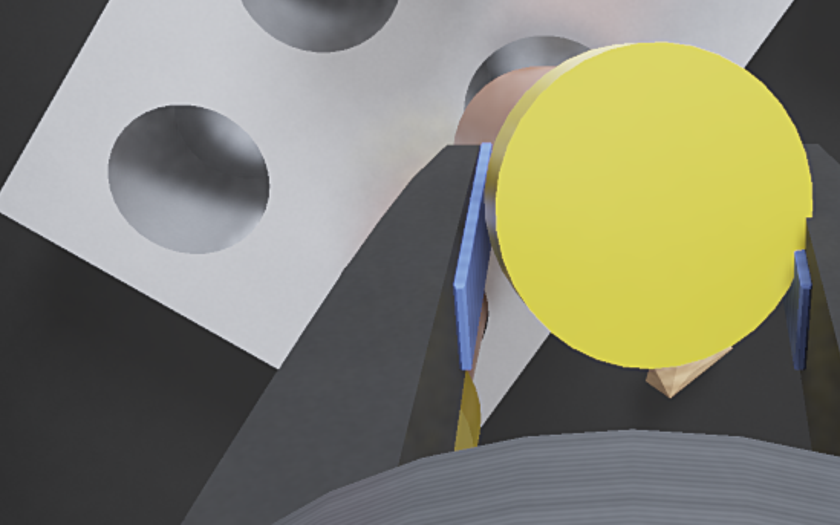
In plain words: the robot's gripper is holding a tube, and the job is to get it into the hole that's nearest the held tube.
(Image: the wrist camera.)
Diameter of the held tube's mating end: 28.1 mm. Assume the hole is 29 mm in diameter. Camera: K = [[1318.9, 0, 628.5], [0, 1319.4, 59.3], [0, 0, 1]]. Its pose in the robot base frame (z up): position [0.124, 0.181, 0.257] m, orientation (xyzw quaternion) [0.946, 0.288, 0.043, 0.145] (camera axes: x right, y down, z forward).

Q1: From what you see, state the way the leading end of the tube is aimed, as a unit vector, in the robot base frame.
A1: [-0.02, -0.37, -0.93]

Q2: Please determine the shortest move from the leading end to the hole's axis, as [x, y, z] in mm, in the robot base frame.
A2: [0.0, 0.0, 0.0]

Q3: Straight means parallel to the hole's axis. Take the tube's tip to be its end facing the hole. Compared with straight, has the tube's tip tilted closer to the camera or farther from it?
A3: Farther from the camera.

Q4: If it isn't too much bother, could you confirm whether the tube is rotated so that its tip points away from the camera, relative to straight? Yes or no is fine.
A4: Yes

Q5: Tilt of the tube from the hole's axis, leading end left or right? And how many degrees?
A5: 9° left

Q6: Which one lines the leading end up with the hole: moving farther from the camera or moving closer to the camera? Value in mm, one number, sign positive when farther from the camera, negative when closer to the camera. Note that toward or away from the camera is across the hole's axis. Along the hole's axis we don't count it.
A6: 0.0

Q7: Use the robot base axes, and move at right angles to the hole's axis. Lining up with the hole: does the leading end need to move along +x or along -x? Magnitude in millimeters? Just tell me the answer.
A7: 0.0 mm

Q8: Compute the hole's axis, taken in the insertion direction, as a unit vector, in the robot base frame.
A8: [0.00, 0.00, -1.00]
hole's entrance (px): (545, 114)
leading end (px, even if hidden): (538, 152)
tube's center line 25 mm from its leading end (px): (565, 164)
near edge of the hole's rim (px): (560, 37)
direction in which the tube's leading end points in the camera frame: [-0.22, 0.00, 0.98]
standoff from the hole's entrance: 18.4 mm
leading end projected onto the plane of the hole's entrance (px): (545, 114)
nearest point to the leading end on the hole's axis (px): (538, 152)
